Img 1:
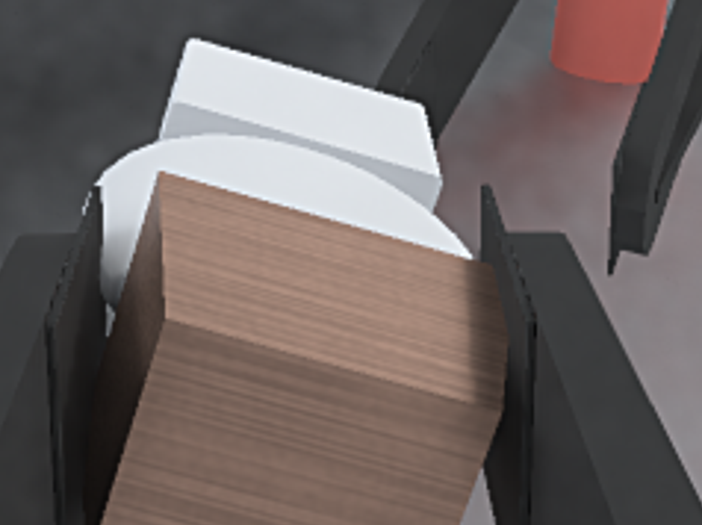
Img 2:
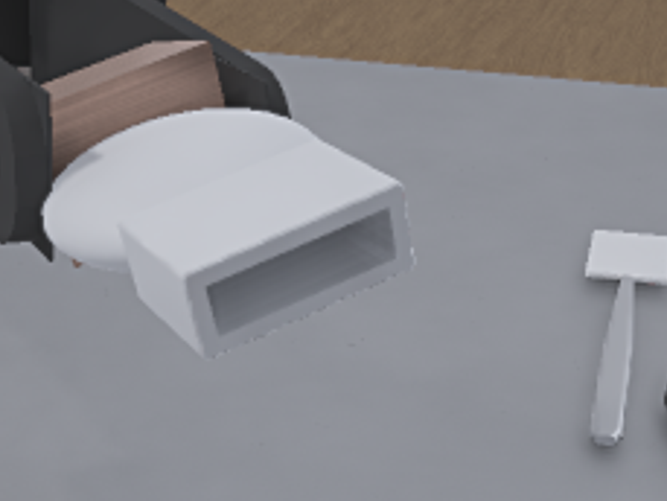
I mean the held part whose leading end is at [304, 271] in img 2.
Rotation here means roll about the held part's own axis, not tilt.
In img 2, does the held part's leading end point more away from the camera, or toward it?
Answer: Toward
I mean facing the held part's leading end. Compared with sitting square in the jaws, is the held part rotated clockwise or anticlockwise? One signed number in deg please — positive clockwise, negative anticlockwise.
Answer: -17
